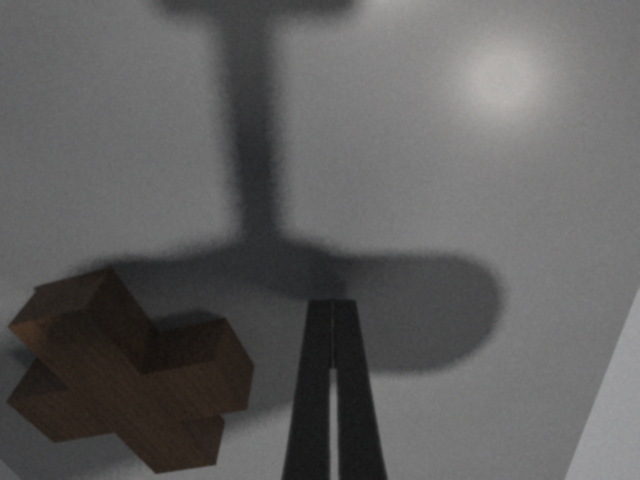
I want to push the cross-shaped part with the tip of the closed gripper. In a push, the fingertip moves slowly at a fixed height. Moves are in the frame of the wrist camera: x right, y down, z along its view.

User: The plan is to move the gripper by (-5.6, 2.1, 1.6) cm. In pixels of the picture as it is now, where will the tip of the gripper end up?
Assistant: (183, 356)

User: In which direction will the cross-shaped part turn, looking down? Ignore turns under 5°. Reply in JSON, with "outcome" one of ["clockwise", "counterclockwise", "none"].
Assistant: {"outcome": "none"}

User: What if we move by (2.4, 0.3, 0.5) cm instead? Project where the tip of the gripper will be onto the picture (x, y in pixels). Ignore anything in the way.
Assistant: (401, 311)

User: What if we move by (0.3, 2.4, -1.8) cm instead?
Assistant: (345, 394)
